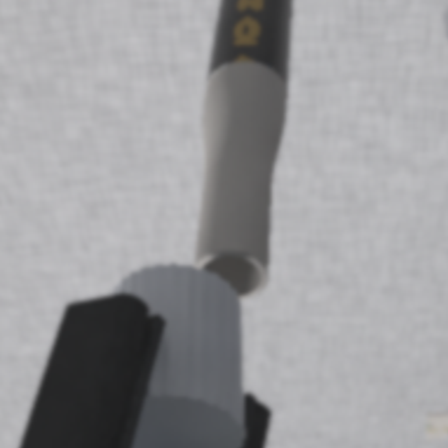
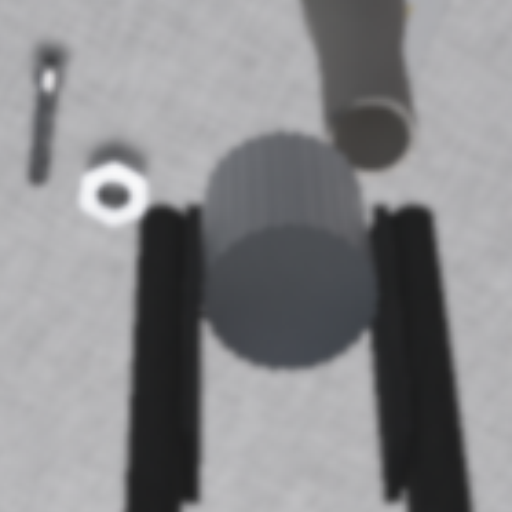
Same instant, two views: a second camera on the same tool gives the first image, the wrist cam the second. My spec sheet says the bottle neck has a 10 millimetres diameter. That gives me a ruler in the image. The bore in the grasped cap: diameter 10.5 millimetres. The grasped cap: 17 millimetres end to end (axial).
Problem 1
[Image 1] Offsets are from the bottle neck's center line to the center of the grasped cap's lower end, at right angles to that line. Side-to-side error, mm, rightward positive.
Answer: -6.5 mm
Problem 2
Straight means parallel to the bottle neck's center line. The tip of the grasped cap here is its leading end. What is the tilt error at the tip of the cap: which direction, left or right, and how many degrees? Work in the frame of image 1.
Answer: Left, 3°
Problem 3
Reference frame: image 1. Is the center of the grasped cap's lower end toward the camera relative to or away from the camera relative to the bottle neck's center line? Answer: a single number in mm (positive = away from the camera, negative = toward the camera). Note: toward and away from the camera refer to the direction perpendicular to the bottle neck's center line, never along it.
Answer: -6.9
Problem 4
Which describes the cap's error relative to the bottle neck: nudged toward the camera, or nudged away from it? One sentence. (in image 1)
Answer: It's nudged toward the camera.
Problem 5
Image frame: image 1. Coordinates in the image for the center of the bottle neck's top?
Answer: (230, 277)
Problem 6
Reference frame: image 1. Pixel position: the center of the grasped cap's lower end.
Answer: (175, 308)
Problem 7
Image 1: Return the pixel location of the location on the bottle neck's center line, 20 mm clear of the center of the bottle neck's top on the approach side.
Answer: (223, 405)
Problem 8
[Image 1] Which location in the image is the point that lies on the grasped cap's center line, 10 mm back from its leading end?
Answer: (172, 378)
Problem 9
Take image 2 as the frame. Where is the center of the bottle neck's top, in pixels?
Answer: (371, 138)
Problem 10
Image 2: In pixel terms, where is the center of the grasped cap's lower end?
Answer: (282, 201)
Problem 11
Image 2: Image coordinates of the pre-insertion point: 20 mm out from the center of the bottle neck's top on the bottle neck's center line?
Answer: (385, 244)
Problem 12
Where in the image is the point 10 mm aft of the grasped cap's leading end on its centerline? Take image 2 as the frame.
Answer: (286, 255)
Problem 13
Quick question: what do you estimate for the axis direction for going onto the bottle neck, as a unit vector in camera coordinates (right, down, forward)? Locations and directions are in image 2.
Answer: [0.03, -0.53, 0.85]
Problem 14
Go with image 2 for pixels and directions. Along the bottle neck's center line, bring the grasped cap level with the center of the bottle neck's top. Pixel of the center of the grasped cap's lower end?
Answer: (281, 142)
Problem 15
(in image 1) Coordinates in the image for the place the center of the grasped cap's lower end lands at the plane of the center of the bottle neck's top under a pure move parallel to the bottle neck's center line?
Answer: (184, 235)
